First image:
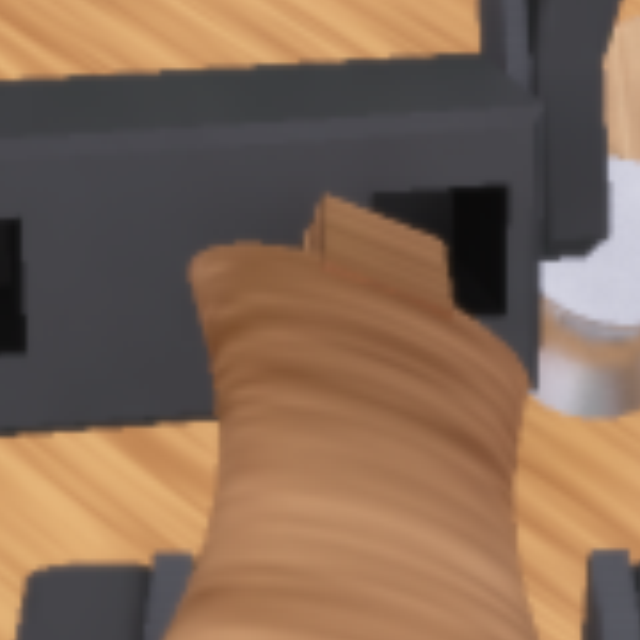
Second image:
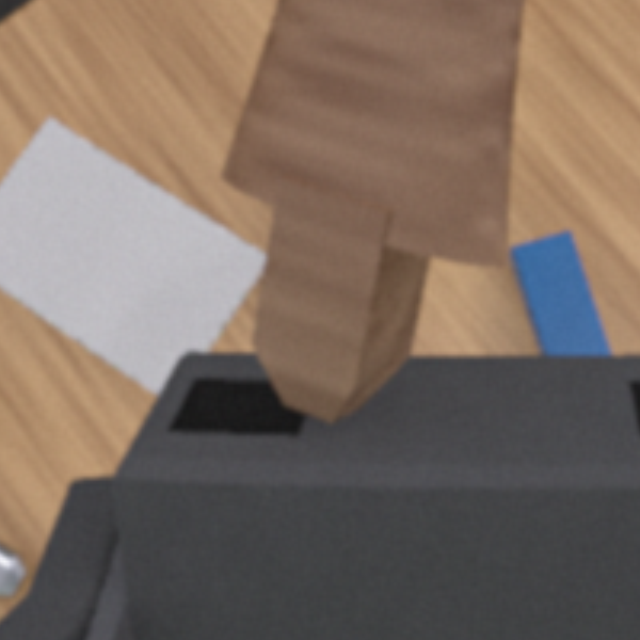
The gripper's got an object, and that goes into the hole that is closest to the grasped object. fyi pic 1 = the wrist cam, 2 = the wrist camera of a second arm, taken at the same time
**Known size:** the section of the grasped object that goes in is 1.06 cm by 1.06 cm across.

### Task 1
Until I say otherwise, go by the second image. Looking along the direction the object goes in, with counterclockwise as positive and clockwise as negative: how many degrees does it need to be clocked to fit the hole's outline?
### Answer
23°

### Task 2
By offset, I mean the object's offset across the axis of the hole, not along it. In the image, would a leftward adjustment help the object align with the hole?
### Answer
Yes

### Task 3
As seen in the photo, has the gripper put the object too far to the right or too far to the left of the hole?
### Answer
It has put it too far to the right.

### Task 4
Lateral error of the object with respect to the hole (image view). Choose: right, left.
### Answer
Right

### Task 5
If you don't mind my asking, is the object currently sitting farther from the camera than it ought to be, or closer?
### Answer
closer

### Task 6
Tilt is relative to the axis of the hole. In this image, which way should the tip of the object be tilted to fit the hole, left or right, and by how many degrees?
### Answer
Right, 12 degrees

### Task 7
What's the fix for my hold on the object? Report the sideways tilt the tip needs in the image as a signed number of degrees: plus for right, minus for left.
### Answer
12°
